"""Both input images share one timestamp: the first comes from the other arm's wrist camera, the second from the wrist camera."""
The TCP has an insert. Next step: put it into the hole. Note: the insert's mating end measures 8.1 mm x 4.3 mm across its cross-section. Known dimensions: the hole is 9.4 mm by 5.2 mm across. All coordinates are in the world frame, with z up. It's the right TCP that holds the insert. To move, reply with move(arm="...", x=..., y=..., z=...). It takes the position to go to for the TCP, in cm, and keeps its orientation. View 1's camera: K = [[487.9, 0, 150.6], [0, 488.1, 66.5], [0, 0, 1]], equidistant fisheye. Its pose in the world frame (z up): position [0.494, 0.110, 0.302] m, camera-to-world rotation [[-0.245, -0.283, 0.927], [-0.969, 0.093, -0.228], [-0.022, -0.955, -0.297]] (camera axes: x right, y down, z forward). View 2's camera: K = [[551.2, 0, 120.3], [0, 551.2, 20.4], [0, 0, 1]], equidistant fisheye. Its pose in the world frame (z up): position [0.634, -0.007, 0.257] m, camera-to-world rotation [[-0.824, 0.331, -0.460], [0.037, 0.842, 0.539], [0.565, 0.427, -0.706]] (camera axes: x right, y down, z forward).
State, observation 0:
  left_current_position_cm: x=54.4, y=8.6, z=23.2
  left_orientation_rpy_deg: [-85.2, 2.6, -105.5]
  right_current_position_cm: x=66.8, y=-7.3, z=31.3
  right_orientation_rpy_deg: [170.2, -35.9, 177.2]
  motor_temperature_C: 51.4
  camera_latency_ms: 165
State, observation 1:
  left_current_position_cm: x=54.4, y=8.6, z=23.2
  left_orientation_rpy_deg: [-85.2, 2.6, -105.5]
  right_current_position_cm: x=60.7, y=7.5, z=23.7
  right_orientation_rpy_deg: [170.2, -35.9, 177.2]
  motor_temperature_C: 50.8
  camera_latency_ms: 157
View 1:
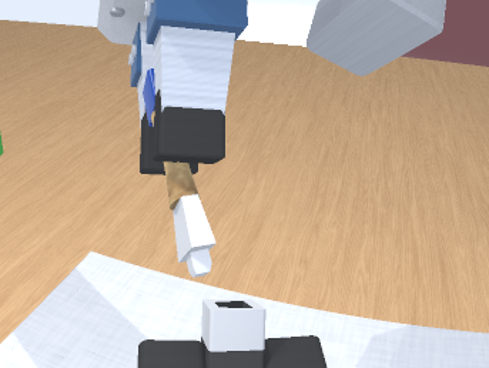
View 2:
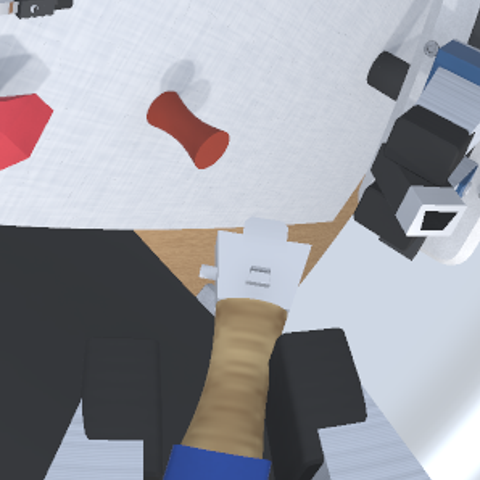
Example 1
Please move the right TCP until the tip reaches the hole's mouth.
move(arm="right", x=57.4, y=8.2, z=26.0)
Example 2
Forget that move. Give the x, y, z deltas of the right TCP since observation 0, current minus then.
x=-6.1, y=14.8, z=-7.6
